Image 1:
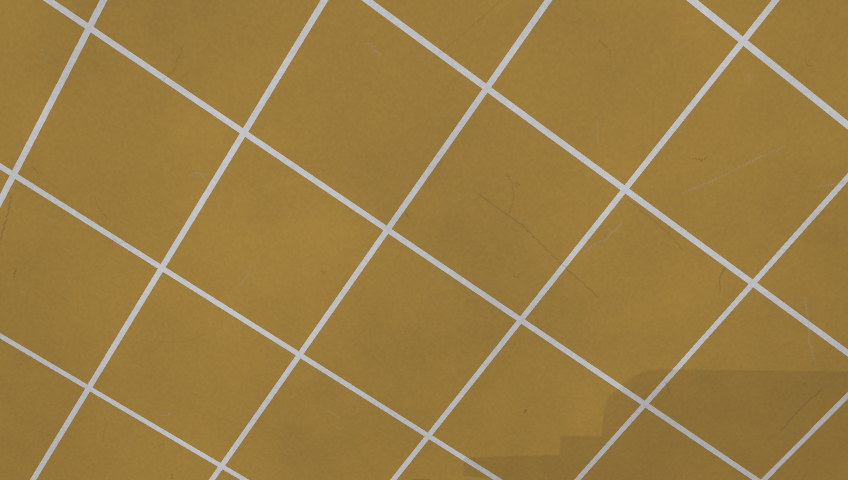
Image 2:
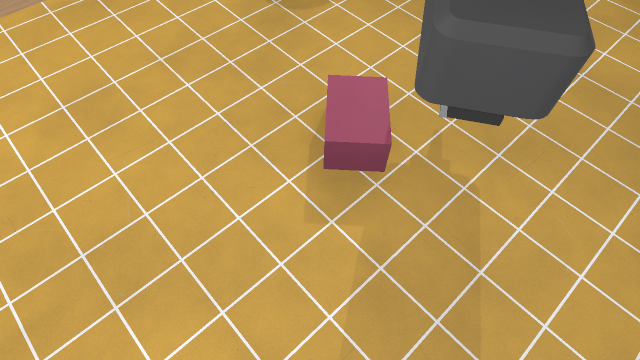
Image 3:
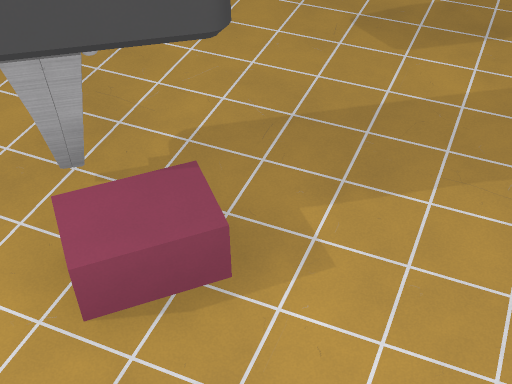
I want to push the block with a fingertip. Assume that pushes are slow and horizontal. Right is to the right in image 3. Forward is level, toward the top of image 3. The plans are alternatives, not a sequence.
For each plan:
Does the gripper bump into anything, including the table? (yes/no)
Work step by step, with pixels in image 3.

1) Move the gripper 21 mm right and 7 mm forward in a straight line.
Path of the gripper's tip: [72, 164] to [127, 153]
Height above the table: 8 mm to 8 mm
Nothing is in the way.
Answer: no

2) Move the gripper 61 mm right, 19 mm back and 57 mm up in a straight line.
Path of the gripper's tip: [72, 164] to [217, 62]
Height above the table: 8 mm to 65 mm
Nothing is in the way.
Answer: no

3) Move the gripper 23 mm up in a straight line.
Path of the gripper's tip: [72, 164] to [60, 116]
Height above the table: 8 mm to 31 mm
Nothing is in the way.
Answer: no
